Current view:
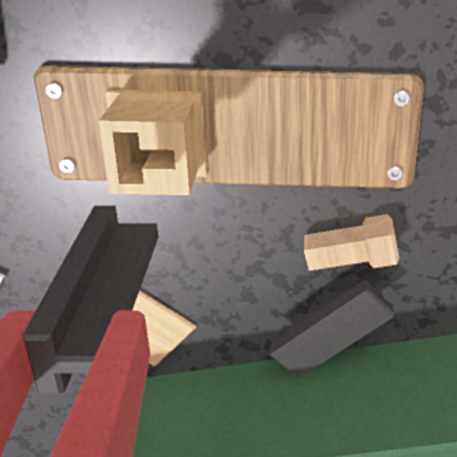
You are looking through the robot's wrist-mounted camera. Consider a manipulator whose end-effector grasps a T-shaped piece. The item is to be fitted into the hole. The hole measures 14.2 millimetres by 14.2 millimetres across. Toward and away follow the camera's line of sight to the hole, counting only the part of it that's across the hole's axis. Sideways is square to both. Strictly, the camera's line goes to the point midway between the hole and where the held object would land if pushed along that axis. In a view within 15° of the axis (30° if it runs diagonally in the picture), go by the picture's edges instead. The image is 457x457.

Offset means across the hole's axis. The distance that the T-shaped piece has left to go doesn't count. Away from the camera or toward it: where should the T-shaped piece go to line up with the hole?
Toward it

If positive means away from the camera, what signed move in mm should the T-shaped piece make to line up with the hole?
-4 mm
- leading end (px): (129, 228)
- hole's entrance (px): (145, 159)
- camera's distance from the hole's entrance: 15.3 cm
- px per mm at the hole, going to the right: 4.3
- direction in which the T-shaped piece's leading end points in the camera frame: [0.00, -0.44, 0.90]

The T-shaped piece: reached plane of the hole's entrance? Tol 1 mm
no
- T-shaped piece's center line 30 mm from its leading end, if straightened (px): (79, 332)
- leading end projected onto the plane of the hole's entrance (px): (153, 176)
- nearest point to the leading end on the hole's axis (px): (119, 208)
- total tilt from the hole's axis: 1°
